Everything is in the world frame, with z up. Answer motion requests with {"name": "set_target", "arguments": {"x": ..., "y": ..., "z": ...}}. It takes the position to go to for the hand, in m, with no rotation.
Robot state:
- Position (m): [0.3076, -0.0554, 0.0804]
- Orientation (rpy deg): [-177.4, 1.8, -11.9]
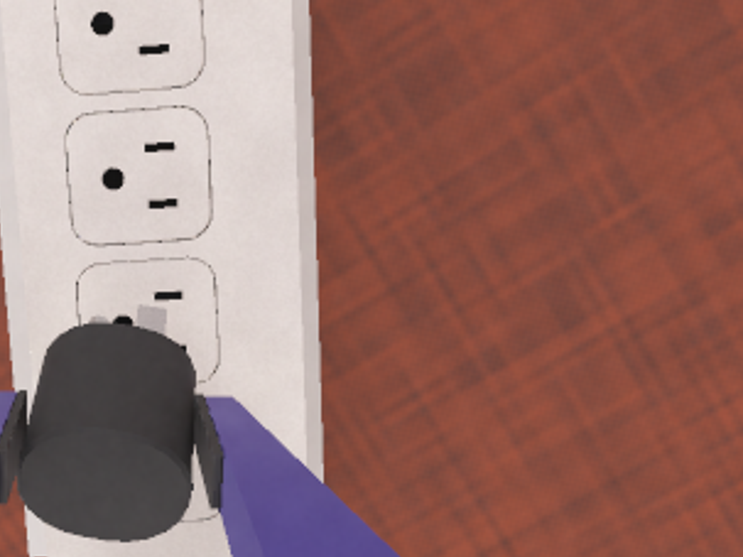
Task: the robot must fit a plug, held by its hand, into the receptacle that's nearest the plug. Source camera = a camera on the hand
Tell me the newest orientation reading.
[-177.4, 1.8, -11.9]
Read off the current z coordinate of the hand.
0.0804
